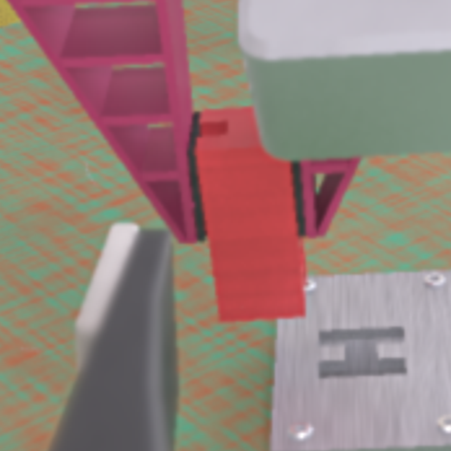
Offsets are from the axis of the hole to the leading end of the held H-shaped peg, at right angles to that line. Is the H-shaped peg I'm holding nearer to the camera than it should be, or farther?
It's farther than it should be.
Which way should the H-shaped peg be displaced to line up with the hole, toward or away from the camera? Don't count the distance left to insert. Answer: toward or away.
toward
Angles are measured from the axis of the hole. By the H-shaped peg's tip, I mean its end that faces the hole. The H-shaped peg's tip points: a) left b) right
b
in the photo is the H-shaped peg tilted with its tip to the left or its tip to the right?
right
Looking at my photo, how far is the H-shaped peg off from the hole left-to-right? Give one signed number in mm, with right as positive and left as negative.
-18.8 mm
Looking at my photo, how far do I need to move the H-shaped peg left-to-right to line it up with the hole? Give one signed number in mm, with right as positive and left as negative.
+18.8 mm
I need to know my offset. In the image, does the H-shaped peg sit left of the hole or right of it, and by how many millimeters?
Left of it, 18.8 mm
